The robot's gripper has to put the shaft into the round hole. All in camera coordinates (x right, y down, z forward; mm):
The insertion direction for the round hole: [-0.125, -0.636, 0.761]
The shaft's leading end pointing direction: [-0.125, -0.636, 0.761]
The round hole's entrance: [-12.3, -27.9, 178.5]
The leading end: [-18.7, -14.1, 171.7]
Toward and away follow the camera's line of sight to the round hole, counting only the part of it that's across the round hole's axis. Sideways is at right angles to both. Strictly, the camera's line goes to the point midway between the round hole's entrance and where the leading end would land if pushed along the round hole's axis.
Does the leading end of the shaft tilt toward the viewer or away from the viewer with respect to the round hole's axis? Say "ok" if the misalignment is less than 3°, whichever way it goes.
ok
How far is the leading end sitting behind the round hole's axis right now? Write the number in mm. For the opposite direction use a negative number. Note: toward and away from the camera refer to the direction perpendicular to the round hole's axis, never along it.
+6.0
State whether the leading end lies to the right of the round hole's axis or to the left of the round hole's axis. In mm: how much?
8.3 mm left
